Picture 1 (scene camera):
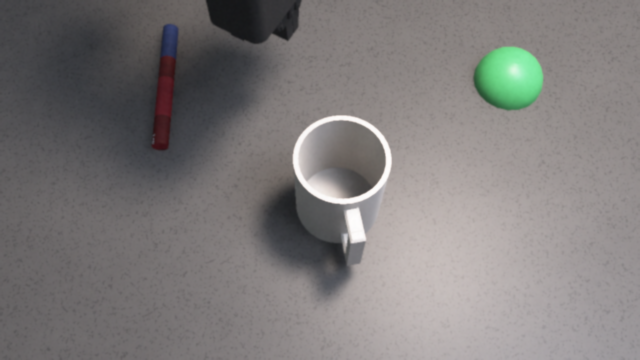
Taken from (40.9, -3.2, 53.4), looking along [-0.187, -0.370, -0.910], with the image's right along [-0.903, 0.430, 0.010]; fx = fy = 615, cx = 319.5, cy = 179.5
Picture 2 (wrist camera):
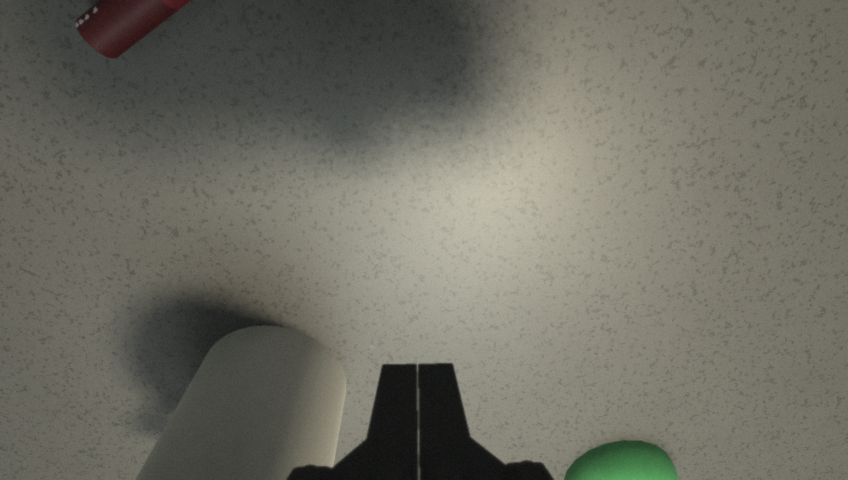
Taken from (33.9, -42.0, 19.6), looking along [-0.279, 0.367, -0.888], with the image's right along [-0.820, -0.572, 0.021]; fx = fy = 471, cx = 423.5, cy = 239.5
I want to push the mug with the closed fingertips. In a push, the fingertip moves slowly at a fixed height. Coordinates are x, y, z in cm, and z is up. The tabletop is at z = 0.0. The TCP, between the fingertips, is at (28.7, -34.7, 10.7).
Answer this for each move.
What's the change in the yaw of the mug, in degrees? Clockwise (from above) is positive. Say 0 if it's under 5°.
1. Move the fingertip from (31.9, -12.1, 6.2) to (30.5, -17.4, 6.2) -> 0
